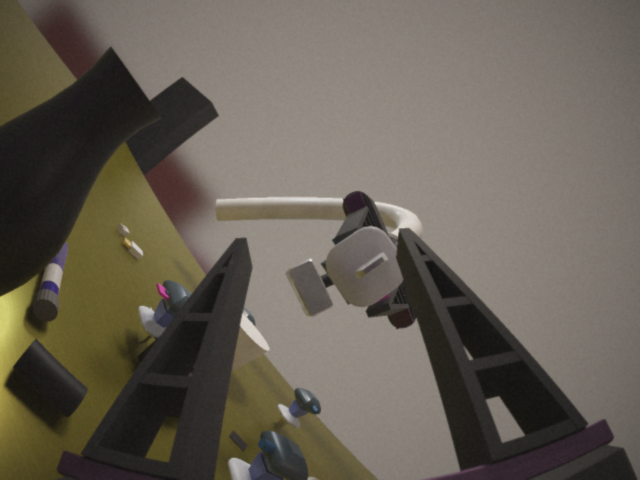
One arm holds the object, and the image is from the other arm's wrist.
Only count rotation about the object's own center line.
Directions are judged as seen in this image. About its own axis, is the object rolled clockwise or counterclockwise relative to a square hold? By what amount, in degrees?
counterclockwise, 11°

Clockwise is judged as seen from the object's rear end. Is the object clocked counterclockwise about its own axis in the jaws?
no

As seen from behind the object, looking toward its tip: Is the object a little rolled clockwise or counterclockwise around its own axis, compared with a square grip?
clockwise
